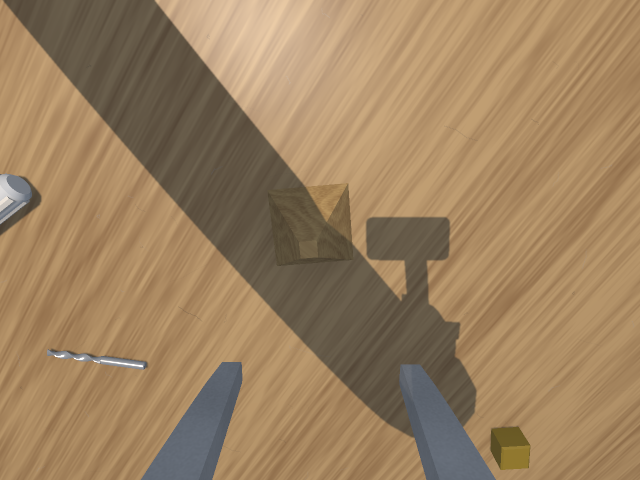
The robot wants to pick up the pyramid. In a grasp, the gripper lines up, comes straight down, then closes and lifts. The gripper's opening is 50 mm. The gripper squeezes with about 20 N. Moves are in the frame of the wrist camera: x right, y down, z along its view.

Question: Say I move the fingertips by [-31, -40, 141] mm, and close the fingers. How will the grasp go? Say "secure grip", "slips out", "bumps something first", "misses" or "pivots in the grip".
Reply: bumps something first

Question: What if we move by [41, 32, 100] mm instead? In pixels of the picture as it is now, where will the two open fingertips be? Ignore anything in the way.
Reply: [348, 369] and [436, 370]
